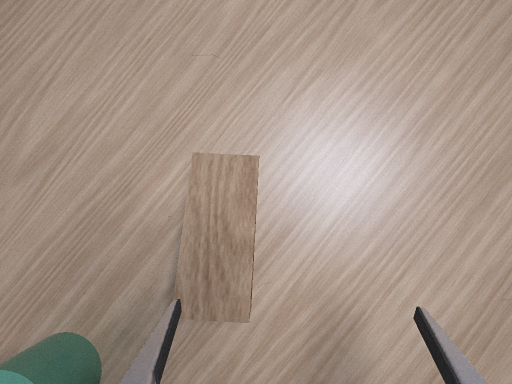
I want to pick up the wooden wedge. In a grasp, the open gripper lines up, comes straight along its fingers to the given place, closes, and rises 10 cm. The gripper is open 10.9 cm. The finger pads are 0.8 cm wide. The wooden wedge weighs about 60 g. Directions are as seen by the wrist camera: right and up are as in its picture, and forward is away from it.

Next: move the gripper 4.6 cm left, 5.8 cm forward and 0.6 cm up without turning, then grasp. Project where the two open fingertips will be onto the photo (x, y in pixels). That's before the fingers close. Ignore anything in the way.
(129, 264) and (299, 269)

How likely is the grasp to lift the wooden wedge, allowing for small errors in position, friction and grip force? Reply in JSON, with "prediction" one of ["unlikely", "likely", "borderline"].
{"prediction": "borderline"}

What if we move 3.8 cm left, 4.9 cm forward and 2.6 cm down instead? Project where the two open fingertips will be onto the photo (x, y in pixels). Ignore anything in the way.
(136, 321) and (314, 326)

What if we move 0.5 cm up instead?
(181, 294) and (414, 301)

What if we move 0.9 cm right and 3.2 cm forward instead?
(210, 286) and (405, 292)

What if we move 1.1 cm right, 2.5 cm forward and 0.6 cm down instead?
(211, 301) and (413, 307)

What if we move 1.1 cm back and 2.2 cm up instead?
(175, 263) and (426, 270)

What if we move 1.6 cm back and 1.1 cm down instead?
(173, 343) and (431, 352)

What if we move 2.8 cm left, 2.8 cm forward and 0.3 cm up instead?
(141, 282) and (338, 287)

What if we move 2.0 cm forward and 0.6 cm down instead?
(188, 304) and (395, 310)
